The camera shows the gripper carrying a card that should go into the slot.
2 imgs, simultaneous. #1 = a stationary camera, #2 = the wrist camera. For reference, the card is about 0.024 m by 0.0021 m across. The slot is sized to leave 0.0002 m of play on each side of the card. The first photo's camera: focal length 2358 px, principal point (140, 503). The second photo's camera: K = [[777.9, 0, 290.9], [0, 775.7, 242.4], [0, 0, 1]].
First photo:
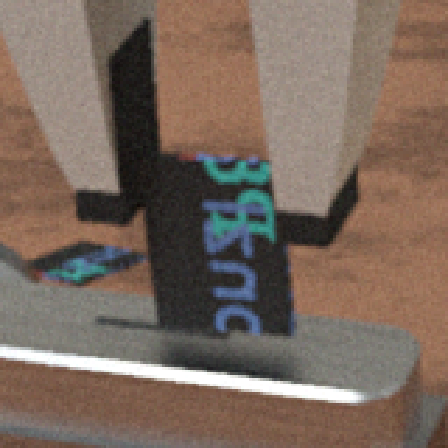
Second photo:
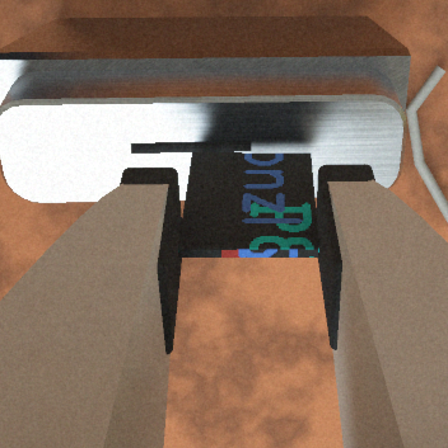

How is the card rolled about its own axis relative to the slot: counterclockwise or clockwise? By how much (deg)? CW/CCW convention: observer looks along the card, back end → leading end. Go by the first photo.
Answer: 0°
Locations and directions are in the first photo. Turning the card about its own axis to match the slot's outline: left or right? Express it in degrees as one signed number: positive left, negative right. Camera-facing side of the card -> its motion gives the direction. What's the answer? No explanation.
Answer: 0
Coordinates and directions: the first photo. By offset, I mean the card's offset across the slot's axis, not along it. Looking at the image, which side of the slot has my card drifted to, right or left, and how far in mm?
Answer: Right, 11.0 mm
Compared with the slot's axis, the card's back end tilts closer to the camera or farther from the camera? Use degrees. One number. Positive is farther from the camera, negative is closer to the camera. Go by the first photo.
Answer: -1
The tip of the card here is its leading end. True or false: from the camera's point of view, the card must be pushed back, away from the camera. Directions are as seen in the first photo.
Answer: True
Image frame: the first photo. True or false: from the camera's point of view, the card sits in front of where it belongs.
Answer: True
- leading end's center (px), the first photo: (226, 328)
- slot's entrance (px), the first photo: (161, 327)
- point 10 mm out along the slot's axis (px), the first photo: (156, 276)
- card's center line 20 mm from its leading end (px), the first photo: (214, 223)
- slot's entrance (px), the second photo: (191, 147)
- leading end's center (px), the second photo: (251, 156)
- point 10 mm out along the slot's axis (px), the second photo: (188, 171)
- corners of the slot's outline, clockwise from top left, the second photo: (129, 142), (250, 140), (251, 151), (131, 153)
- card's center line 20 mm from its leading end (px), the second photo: (250, 213)
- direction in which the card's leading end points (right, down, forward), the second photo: [-0.03, -0.61, 0.80]
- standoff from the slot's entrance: 2.2 mm
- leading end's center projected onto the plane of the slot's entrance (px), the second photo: (251, 151)
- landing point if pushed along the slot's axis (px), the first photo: (227, 339)
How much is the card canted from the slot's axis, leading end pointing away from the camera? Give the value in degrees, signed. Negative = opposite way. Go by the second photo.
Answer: -2
